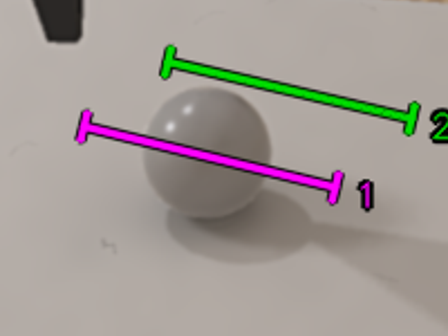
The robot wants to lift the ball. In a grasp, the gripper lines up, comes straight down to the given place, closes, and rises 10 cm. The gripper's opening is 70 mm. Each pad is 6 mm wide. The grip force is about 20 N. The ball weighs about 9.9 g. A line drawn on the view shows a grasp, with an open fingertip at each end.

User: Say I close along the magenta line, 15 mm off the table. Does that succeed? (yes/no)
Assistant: yes
